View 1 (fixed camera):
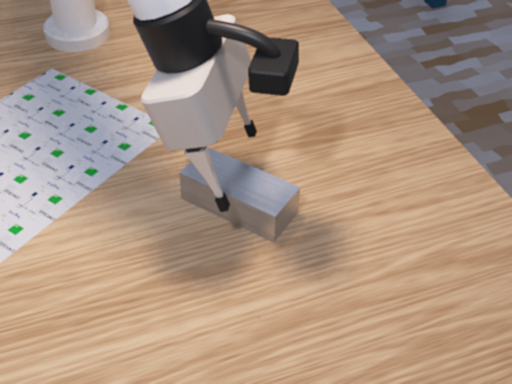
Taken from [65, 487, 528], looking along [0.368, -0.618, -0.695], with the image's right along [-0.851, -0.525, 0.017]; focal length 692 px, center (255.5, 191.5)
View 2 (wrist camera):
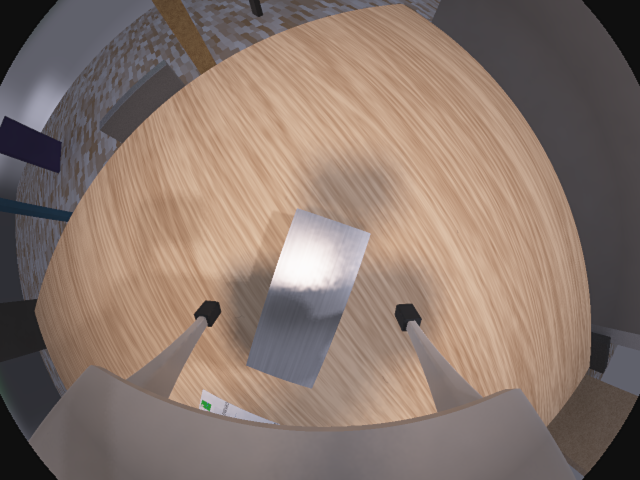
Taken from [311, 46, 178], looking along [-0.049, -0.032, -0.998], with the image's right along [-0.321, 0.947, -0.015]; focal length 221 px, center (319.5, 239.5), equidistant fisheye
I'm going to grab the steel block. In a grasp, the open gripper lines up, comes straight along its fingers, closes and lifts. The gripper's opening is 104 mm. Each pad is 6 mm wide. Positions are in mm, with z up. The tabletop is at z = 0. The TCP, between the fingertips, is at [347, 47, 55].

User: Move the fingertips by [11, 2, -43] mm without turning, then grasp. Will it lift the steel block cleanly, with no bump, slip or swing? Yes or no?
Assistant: No
